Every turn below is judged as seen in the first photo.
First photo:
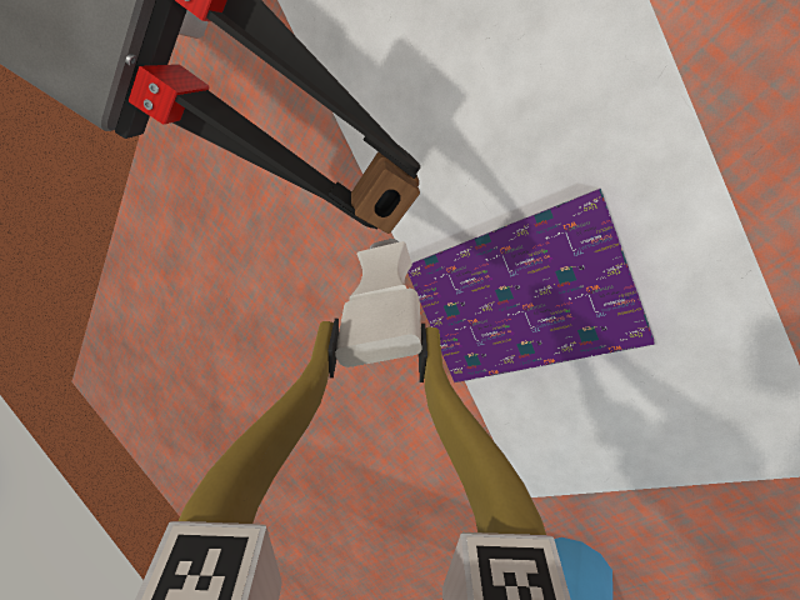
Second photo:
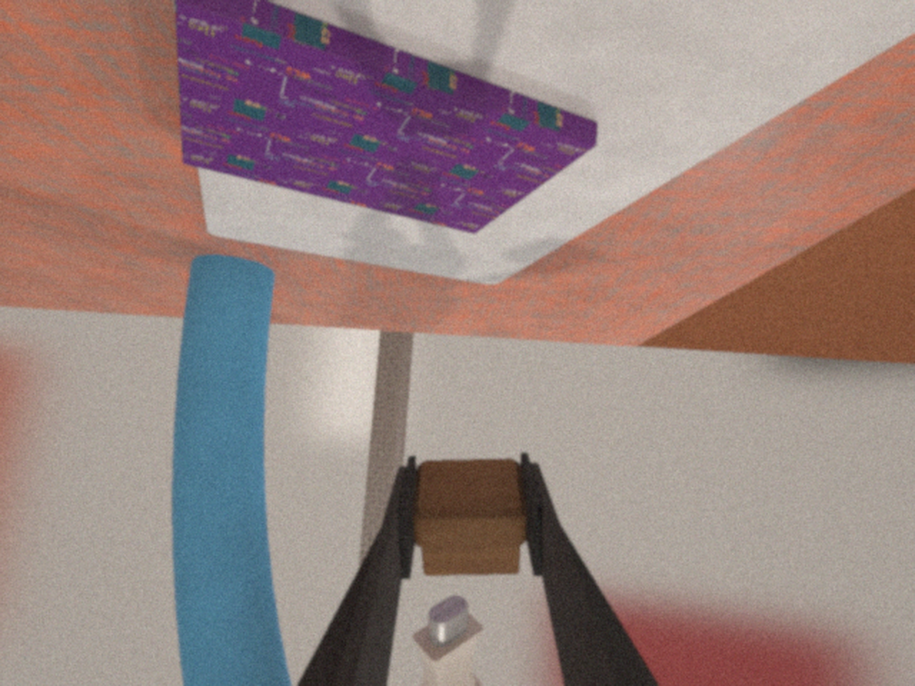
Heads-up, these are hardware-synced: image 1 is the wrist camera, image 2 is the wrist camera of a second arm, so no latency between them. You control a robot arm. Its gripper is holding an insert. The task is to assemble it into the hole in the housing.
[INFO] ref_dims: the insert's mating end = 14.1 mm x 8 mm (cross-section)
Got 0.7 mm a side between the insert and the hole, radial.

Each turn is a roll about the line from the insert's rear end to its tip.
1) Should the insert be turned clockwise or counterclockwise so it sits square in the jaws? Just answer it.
Clockwise
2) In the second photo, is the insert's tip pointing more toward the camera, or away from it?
Toward
